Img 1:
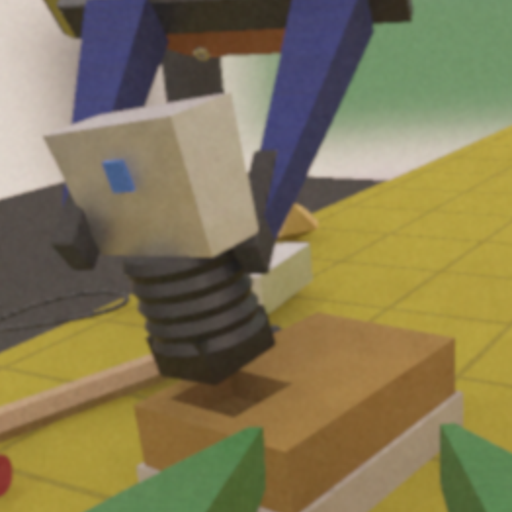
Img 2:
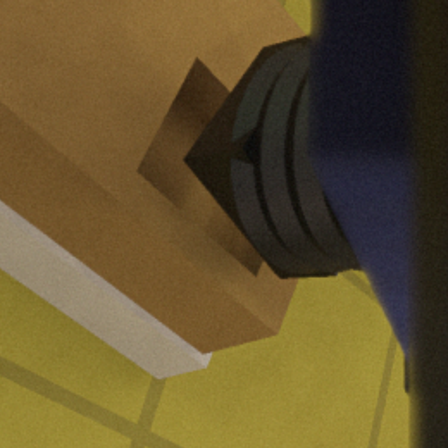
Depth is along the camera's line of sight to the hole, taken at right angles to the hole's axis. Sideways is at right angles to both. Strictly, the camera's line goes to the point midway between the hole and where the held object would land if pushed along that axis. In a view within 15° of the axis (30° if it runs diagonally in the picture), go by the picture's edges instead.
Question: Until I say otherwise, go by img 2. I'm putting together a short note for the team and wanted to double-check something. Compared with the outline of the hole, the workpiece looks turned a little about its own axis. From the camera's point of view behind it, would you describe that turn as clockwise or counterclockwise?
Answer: Clockwise

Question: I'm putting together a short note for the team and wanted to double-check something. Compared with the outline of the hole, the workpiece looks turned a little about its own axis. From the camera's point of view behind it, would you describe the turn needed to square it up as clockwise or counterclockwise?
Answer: Counterclockwise

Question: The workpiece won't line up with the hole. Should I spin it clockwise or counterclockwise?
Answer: Spin it 4.2° counterclockwise.

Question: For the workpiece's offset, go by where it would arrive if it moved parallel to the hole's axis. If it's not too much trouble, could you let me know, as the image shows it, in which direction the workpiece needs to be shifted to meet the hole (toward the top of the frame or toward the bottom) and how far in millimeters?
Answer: Toward the top of the frame, 2.1 mm

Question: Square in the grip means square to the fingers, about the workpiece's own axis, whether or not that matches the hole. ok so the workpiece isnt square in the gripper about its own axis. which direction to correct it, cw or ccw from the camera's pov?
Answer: ccw

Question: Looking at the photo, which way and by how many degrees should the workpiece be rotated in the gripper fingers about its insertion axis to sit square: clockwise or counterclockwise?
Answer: counterclockwise, 25.5°

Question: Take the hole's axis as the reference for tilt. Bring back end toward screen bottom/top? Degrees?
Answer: Toward screen top, 10.4°

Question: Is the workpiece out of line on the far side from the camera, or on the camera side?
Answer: On the camera side, 1.3 mm.

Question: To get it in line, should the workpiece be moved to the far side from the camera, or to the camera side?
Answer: To the far side from the camera, 1.3 mm.
